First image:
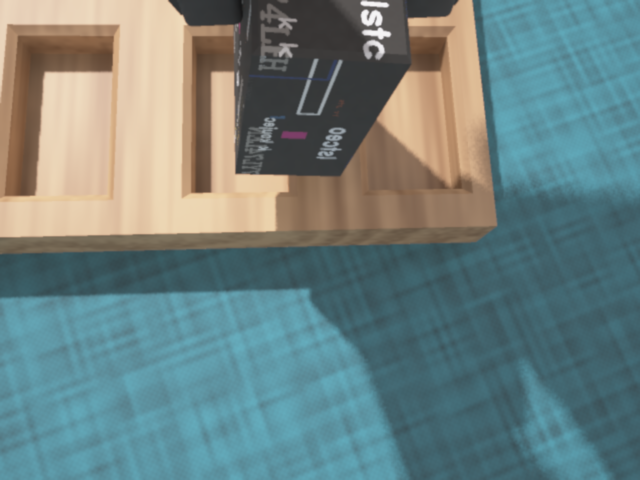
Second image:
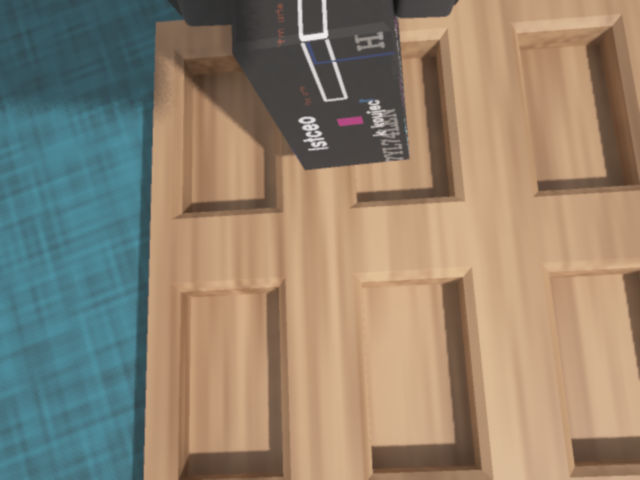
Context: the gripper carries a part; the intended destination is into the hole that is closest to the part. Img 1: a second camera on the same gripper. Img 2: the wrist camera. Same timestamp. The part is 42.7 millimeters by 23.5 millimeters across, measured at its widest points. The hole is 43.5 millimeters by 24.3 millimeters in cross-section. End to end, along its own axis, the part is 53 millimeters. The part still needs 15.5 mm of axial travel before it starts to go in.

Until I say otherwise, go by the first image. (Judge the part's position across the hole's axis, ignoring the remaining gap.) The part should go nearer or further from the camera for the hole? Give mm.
Further, 2.9 mm.
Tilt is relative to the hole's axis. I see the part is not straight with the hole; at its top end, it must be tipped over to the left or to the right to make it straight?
It must be tipped to the left.
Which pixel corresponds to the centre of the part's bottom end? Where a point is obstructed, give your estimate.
[285, 88]
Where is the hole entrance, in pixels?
[238, 108]
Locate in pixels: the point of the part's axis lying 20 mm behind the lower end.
[297, 42]
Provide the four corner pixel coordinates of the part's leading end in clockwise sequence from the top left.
[237, 7], [327, 13], [335, 173], [239, 171]
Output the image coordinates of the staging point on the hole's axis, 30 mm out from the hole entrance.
[230, 45]
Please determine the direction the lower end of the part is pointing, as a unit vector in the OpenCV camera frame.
[-0.18, 0.23, 0.95]
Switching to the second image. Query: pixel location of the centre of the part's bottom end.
[352, 79]
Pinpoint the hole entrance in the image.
[399, 115]
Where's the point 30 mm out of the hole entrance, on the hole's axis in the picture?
[406, 52]
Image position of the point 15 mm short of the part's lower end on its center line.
[342, 45]
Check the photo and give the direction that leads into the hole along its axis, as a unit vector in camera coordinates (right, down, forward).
[0.07, 0.24, 0.97]
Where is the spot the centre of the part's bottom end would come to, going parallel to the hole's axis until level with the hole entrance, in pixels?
[353, 109]
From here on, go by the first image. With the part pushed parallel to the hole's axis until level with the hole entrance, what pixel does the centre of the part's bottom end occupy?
[284, 117]
